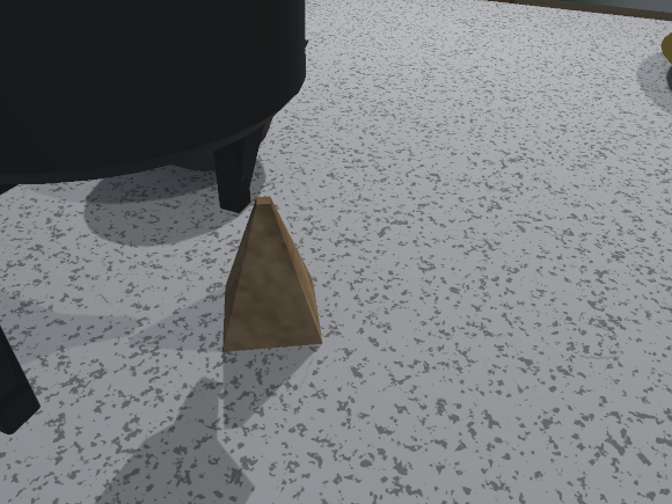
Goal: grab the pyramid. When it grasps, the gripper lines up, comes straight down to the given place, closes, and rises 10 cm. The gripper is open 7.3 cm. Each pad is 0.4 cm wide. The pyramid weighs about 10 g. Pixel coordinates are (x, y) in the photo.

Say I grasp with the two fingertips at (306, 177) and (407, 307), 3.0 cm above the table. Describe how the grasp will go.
The fingers miss it, and close on air.
